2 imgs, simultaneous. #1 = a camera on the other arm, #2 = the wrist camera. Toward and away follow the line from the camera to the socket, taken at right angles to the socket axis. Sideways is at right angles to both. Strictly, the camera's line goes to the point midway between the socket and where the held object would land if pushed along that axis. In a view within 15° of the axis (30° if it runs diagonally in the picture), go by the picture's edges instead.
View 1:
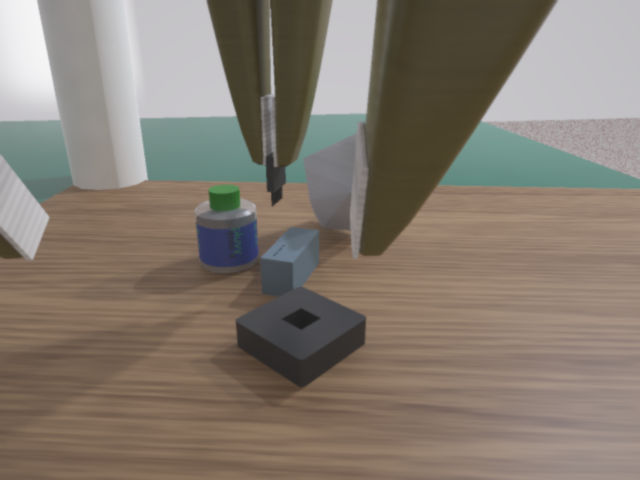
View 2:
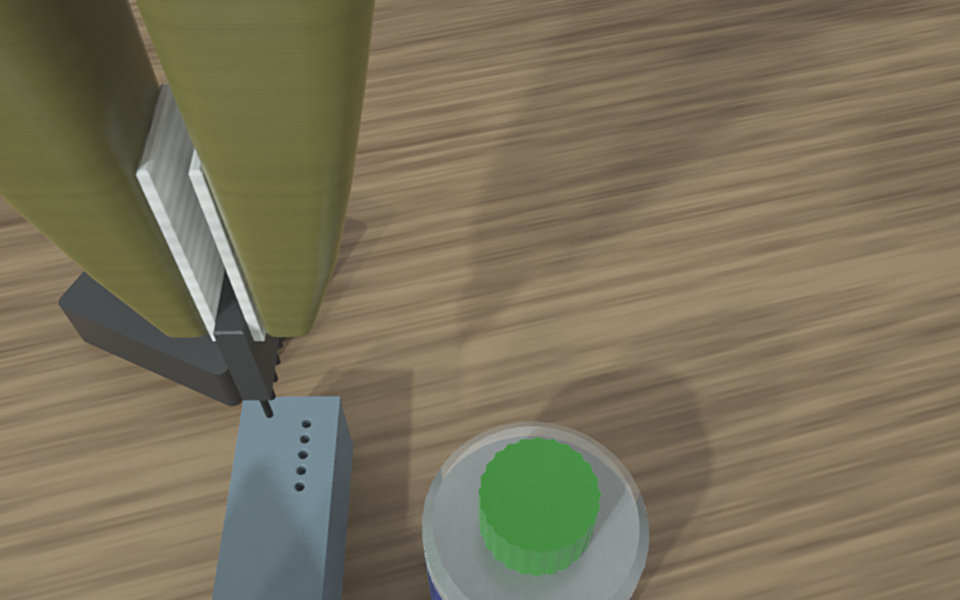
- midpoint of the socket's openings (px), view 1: (278, 250)
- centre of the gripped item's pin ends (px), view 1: (277, 202)
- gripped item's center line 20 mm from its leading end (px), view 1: (276, 169)
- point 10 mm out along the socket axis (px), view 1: (278, 235)
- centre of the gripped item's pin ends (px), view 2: (274, 379)
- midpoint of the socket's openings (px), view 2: (303, 454)
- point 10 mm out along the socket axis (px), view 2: (294, 432)
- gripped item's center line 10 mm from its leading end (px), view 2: (263, 349)
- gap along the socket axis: 31.1 mm
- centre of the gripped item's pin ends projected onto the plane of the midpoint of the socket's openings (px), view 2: (303, 454)
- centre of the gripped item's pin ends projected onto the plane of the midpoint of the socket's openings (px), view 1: (278, 250)
